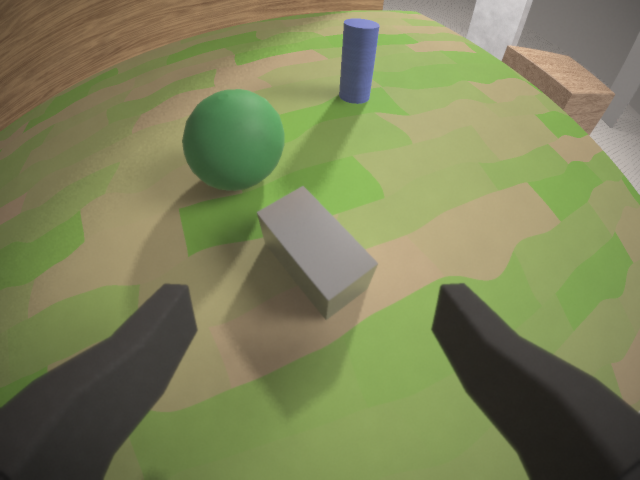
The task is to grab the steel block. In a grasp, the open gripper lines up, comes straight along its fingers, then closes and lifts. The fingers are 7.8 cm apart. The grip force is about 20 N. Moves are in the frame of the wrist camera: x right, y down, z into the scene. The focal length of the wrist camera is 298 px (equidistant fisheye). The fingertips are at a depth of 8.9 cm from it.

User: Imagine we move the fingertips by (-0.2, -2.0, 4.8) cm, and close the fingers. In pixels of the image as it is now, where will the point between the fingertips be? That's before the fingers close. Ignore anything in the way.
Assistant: (311, 245)

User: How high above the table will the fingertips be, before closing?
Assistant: 1.2 cm

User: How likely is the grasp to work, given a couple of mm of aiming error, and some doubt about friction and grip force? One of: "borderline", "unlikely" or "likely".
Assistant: likely

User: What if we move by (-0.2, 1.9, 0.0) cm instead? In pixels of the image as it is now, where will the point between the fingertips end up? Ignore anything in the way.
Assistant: (309, 369)

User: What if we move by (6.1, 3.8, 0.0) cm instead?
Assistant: (478, 401)
